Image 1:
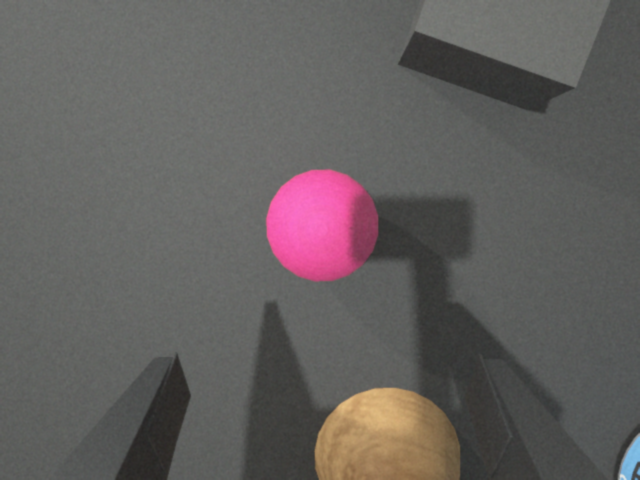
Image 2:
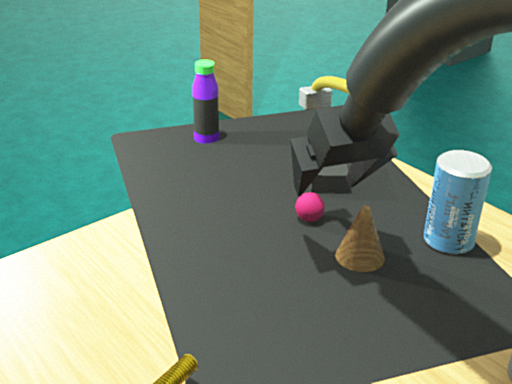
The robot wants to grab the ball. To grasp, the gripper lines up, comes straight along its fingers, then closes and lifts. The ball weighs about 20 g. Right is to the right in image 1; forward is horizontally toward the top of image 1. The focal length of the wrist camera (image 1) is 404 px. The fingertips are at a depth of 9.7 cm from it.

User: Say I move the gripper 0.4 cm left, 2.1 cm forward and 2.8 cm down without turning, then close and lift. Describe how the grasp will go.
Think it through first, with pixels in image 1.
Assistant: Open fingertips: [202, 269] and [427, 269]
Their height above the table: 4.3 cm
Way in: clear.
Between the pads: nothing. They close 0.6 cm short of it.
Answer: The fingers miss it, and close on air.
